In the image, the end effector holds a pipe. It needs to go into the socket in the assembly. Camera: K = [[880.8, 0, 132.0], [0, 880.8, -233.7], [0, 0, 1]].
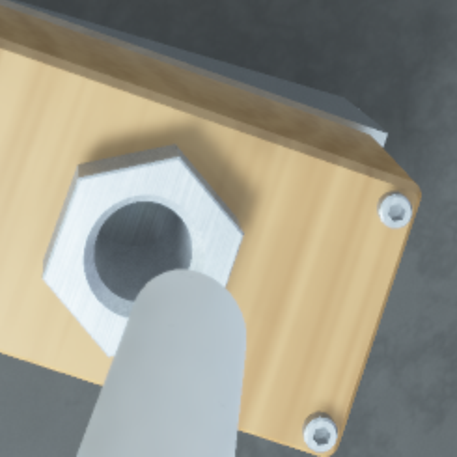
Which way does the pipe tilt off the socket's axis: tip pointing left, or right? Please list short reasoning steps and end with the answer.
Tip at [187, 332]
20 mm back along its center line: [168, 411]
If it were straight, that would be at [209, 426]
The difference has a component of 37.4 px left
At about 7.87 px/mm, that's 37.4 / 7.87 = 4.8 mm
Its back end leans asin(4.8 / 20) = 14° that way, so its tip points right
So: Right

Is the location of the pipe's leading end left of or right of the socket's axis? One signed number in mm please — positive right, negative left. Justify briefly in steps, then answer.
Tip at [187, 332], socket at [144, 257]
Gap along the axis ≈ 27.0 mm
Pushed straight in, it lands at [166, 242]
Its miss has a component of 24.2 px right
Scale that way ≈ 5.57 px/mm
Offset = 24.2 / 5.57 = 4.3 mm
So: 4.3

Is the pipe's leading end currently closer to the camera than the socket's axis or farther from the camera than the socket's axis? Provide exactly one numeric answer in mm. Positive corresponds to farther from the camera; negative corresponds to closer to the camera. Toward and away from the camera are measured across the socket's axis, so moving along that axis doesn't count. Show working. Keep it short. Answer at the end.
Tip at [187, 332], socket at [144, 257]
Gap along the axis ≈ 27.0 mm
Pushed straight in, it lands at [166, 242]
Its miss has a component of 8.9 px closer to the camera
Scale that way ≈ 5.61 px/mm
Offset = 8.9 / 5.61 = 1.6 mm
So: -1.6

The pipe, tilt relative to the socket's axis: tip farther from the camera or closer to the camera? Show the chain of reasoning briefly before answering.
Tip at [187, 332]
20 mm back along its center line: [168, 411]
If it were straight, that would be at [209, 426]
The difference has a component of 21.0 px closer to the camera
At about 7.95 px/mm, that's 21.0 / 7.95 = 2.6 mm
Its back end leans asin(2.6 / 20) = 7° that way, so its tip points farther from the camera
So: Farther

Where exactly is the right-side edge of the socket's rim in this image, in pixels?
[193, 244]

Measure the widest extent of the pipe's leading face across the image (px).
129 px

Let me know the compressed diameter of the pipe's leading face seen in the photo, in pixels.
113 px

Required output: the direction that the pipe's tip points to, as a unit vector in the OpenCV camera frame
[0.18, 0.12, 0.98]

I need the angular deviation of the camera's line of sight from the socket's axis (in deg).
27°

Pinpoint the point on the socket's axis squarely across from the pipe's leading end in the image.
[161, 350]

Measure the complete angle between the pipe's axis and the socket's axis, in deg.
16°
